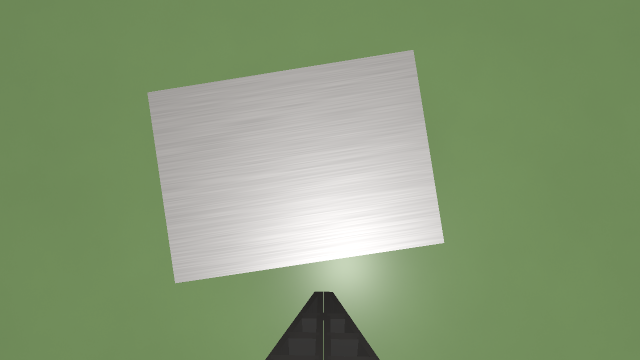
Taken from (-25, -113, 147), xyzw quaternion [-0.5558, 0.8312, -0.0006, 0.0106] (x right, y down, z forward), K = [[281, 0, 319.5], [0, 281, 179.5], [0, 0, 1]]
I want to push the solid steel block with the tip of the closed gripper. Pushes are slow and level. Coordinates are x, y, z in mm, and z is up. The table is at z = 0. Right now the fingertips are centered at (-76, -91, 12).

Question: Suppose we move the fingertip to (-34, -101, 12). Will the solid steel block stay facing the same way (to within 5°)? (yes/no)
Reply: yes
